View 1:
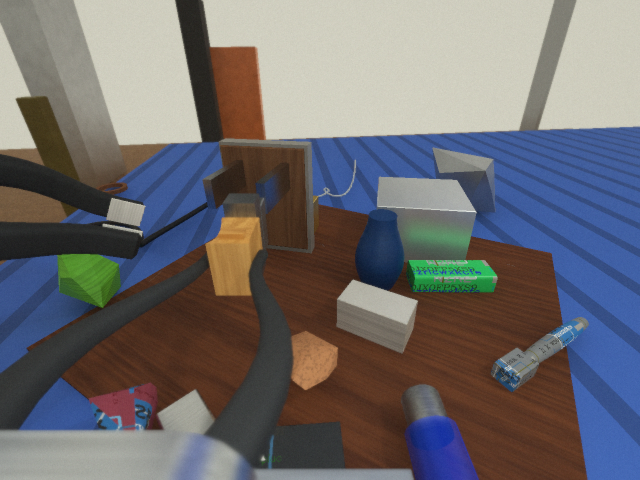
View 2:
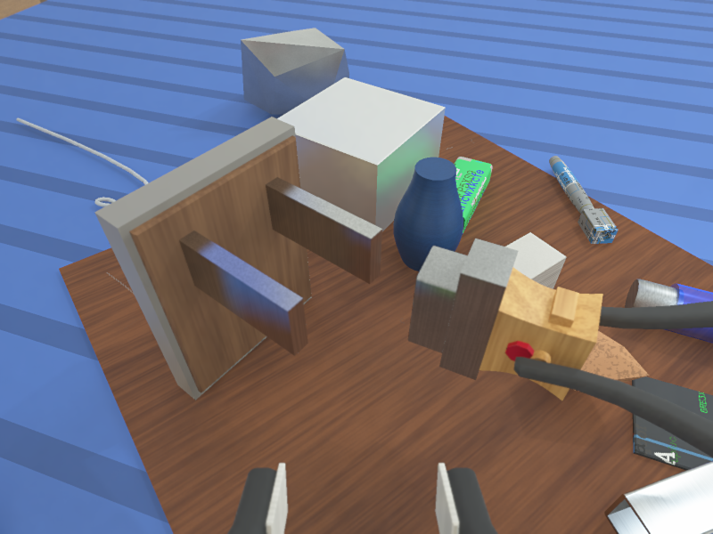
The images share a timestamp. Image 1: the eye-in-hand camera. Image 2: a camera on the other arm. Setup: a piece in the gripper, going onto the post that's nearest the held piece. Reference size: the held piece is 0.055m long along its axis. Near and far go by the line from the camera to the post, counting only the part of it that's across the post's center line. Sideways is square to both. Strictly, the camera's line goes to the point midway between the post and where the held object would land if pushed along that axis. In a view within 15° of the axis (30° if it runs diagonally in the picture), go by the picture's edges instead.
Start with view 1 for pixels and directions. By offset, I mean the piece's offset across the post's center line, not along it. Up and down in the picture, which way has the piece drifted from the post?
Down

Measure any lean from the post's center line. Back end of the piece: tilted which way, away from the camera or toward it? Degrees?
Toward the camera, 9°

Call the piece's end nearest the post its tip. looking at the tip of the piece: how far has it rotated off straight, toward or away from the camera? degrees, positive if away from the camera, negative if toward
+9°

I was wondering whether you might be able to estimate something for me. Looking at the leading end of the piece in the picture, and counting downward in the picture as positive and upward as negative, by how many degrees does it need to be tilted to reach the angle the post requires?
+10°
